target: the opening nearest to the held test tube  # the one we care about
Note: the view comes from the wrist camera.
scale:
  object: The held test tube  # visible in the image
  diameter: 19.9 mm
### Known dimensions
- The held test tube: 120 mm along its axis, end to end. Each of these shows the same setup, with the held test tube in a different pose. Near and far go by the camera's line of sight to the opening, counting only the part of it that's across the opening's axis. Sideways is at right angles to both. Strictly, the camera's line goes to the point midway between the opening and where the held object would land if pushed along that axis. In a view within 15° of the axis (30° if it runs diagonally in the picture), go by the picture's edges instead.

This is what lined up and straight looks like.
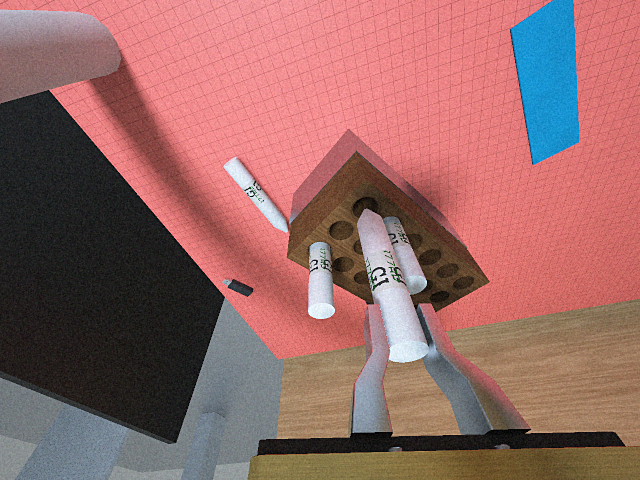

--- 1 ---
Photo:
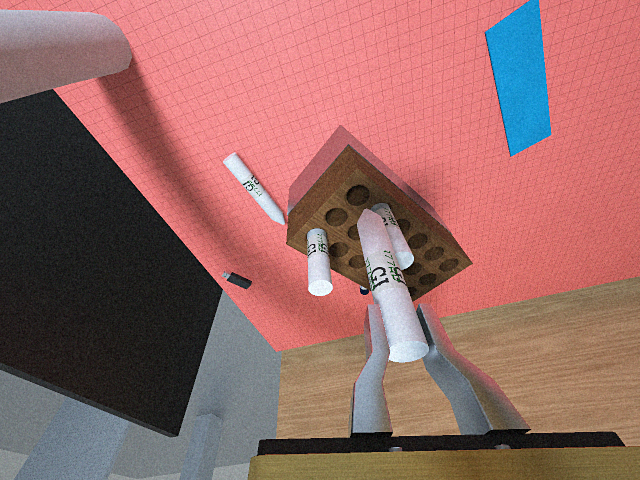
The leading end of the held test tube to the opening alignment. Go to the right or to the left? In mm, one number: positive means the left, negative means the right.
2.4
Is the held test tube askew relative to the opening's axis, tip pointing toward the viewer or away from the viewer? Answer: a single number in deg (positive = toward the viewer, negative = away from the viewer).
-1
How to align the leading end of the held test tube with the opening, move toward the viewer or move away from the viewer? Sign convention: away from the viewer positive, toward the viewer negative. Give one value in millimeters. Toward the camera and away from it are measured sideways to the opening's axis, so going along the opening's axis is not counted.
1.5
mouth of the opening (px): [358, 196]
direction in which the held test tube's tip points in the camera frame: [-0.02, -0.63, 0.78]

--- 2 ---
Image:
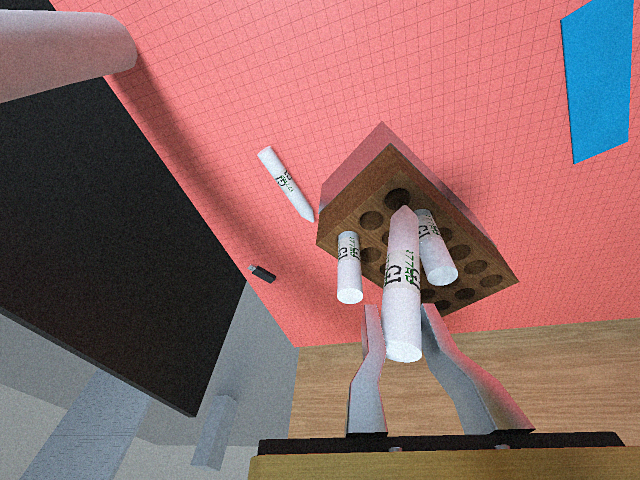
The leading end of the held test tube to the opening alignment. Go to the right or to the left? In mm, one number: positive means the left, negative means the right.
3.3
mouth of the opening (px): [398, 200]
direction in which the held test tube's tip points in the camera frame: [0.26, -0.65, 0.71]

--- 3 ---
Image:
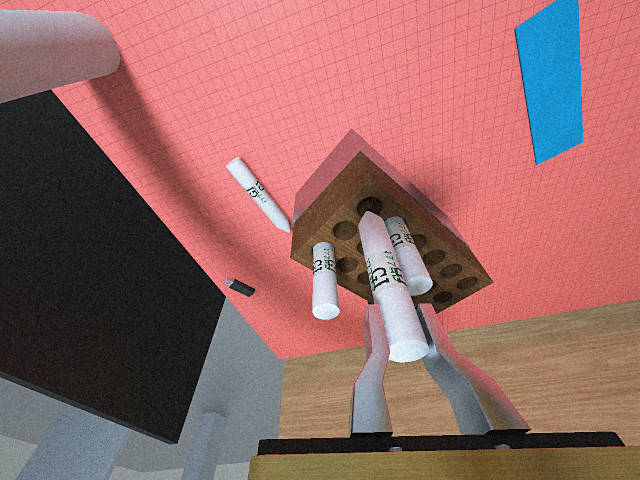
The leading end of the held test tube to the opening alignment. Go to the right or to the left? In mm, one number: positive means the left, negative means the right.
-2.7
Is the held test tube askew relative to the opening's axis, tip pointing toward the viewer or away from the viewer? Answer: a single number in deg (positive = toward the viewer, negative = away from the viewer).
-1
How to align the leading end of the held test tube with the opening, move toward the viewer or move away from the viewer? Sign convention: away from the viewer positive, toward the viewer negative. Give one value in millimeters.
-1.8
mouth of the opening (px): [370, 209]
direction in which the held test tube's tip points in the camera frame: [0.00, -0.61, 0.79]

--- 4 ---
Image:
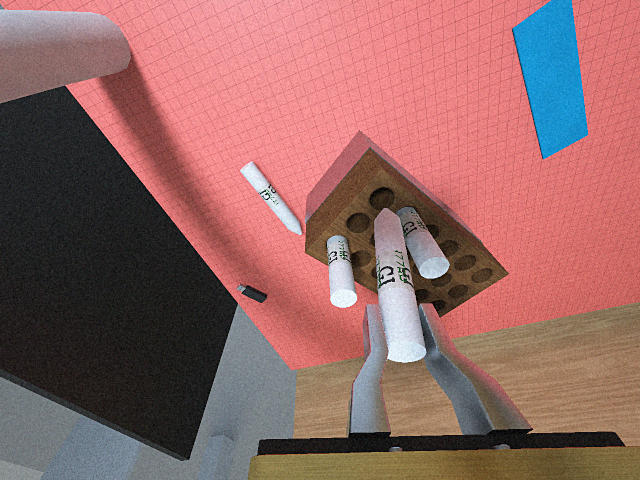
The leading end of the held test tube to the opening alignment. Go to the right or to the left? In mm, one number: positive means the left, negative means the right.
-1.3
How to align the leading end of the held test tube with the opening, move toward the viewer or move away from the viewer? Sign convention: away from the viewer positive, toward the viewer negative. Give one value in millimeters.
-2.6
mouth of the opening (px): [382, 200]
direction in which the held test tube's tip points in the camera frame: [0.12, -0.64, 0.76]
